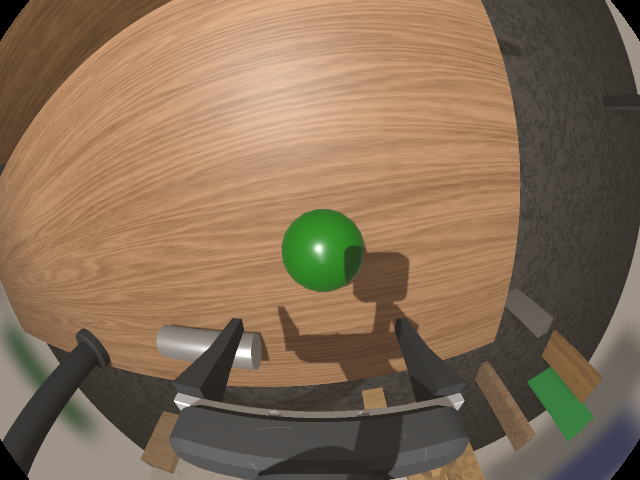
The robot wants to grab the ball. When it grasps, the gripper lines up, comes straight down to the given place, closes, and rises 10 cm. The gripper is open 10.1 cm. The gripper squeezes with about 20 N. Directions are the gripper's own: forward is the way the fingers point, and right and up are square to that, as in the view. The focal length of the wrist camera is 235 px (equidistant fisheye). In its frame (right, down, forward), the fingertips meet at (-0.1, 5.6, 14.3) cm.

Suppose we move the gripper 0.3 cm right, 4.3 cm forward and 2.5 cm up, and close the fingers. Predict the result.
It's held firmly, and lifts cleanly.
